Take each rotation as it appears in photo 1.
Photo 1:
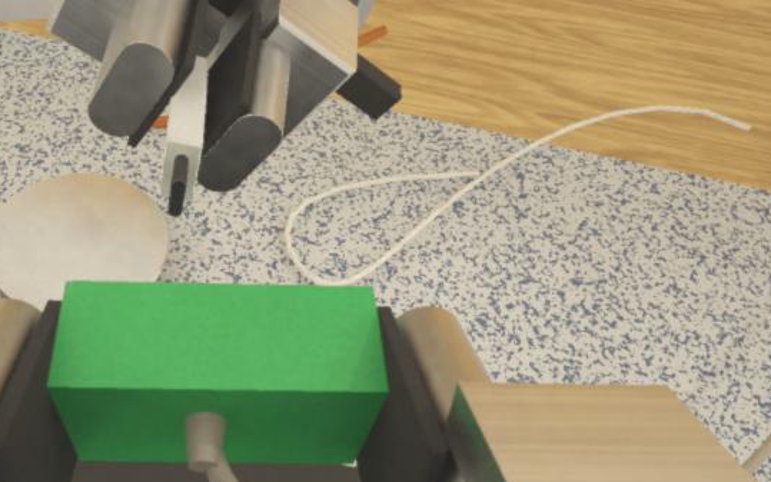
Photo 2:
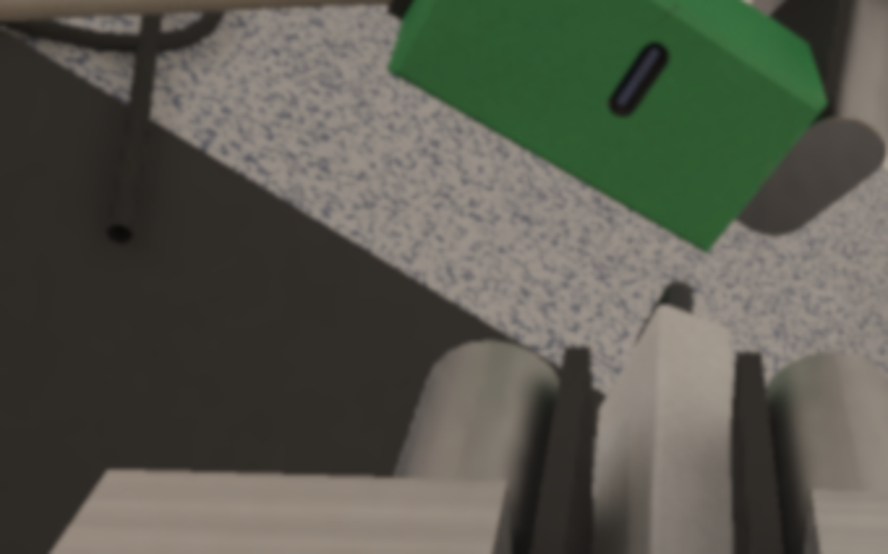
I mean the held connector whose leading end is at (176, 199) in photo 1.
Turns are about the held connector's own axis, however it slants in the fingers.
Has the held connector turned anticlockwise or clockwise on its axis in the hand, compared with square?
anticlockwise
